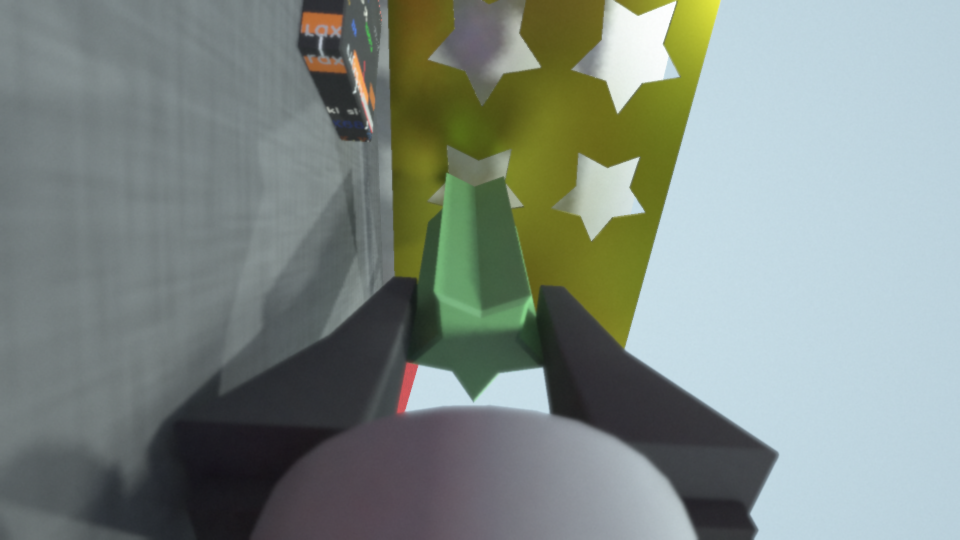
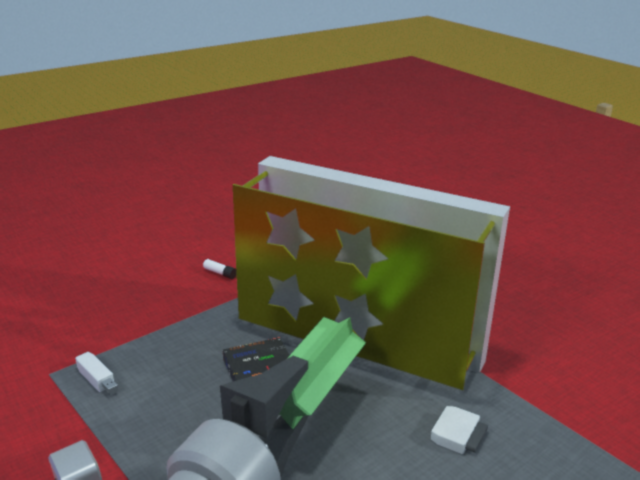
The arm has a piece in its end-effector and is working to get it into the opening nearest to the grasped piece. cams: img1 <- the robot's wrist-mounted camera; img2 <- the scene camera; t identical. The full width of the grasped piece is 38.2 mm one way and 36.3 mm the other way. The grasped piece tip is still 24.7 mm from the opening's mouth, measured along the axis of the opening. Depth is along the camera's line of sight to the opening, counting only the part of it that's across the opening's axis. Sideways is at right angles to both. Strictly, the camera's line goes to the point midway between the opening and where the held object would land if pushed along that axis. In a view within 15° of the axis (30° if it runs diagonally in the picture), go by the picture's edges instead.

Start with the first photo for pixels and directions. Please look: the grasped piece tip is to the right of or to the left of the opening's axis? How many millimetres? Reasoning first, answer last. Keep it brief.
Tip at [473, 210], opening at [476, 189]
Gap along the axis ≈ 24.7 mm
Pushed straight in, it lands at [472, 190]
Its miss has a component of 4.5 px left
Scale that way ≈ 2.1 px/mm
Offset = 4.5 / 2.1 = 2.1 mm
Final answer: left, 2.1 mm
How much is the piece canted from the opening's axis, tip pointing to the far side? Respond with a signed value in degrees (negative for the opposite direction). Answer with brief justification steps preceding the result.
If it were straight, the piece would be seen about 22° from end-on
It's seen about 22° from end-on
Its back end leans 22 - 22 = 0°
Final answer: 0
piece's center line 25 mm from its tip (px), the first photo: [474, 234]
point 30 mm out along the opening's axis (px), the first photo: [478, 213]
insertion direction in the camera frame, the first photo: [-0.03, -0.49, 0.87]
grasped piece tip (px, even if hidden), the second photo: [342, 334]
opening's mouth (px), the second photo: [355, 316]
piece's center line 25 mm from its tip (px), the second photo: [328, 351]
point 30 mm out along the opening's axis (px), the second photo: [339, 335]
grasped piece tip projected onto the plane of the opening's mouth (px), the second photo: [355, 318]
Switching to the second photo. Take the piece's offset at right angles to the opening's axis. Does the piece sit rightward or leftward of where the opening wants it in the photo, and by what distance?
Rightward, 1.5 mm
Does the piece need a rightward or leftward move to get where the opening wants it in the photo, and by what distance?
Leftward, 1.5 mm
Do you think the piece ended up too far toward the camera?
No
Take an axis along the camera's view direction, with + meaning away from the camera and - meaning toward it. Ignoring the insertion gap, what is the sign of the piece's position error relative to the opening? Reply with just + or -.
+
